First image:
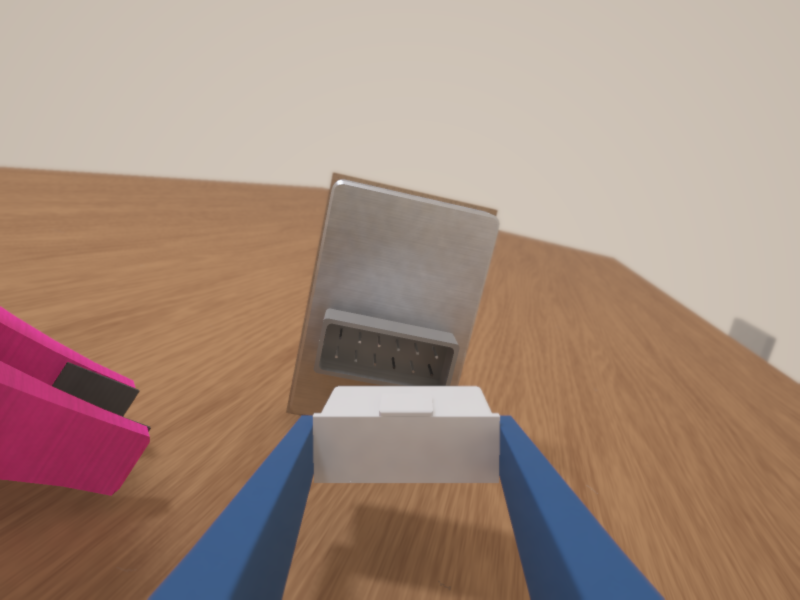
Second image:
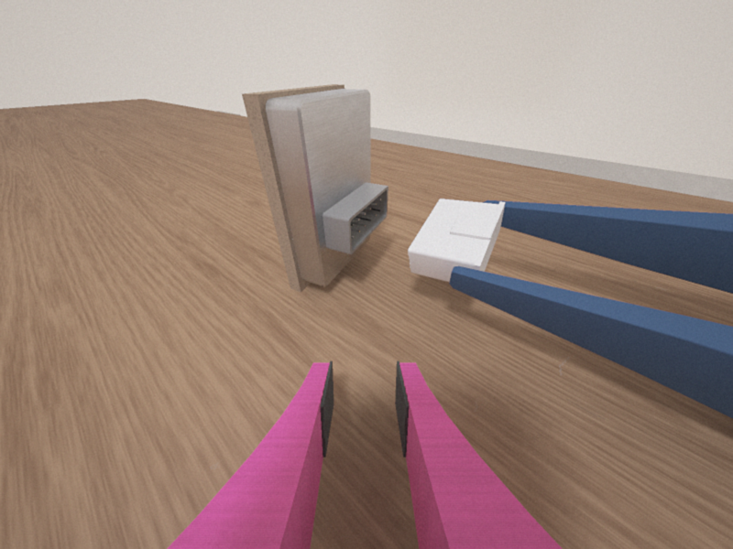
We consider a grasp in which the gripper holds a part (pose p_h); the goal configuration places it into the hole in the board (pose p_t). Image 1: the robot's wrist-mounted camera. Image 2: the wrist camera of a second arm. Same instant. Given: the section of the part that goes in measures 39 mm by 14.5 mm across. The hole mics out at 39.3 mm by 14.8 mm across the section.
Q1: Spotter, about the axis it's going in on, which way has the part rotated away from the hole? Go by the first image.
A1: Counterclockwise
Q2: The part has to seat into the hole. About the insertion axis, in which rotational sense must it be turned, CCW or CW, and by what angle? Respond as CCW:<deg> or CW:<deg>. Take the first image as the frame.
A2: CW:13
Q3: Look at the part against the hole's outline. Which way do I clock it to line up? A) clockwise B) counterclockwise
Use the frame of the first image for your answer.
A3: A
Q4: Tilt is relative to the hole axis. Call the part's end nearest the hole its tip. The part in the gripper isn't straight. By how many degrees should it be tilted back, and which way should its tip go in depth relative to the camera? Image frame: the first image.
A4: 8°, tip toward the camera
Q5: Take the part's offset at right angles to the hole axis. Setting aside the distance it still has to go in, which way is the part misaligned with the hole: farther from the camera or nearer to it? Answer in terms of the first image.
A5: Farther
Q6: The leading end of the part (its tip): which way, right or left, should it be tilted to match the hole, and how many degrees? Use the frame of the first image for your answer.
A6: Left, 3°
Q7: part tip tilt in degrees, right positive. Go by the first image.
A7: 3
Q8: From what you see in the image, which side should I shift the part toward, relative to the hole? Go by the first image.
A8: The left
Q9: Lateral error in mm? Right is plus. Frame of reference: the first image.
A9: 4 mm
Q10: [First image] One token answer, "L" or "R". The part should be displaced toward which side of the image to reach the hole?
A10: L
